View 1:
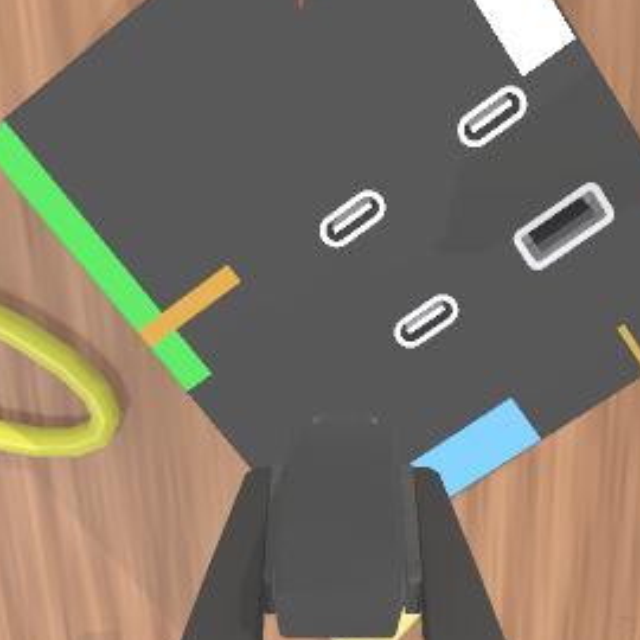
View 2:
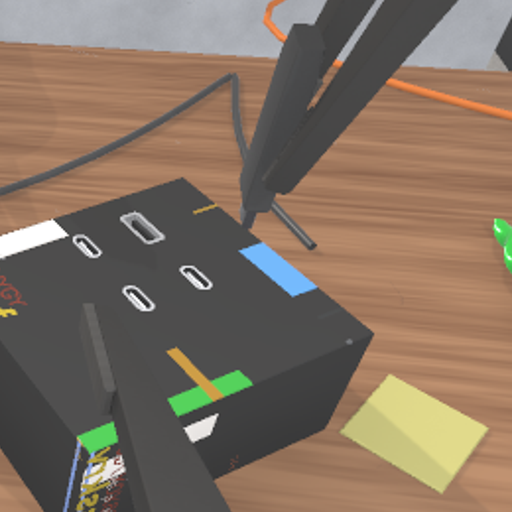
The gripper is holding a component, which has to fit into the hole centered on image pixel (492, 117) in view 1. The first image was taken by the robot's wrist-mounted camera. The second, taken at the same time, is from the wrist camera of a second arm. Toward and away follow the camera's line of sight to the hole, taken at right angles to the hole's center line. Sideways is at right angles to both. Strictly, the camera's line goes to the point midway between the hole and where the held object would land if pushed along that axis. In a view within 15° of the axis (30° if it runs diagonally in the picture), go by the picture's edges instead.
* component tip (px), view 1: (345,422)
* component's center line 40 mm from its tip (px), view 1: (339,576)
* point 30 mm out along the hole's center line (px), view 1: (521,150)
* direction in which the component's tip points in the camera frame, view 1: [0.03, -0.43, 0.90]
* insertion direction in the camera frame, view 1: [0.01, -0.42, 0.91]
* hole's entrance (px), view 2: (86,246)
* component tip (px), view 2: (245,219)
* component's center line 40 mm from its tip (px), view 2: (297,69)
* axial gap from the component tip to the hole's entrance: 30 mm
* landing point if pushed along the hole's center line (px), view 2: (215,309)
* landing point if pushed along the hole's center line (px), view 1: (345,349)

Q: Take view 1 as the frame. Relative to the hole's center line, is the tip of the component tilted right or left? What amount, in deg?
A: right, 1°

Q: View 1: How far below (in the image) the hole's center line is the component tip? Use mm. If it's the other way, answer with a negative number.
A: 35

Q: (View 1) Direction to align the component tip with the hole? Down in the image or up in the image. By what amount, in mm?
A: up, 35 mm

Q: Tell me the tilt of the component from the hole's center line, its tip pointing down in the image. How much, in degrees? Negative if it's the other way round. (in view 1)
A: -1

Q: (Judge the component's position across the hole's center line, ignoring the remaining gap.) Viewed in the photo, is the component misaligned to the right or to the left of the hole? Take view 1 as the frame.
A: Left

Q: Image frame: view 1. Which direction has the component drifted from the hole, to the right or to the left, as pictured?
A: It has drifted to the left.

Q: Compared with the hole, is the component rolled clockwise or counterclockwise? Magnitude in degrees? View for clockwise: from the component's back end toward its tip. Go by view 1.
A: clockwise, 36°
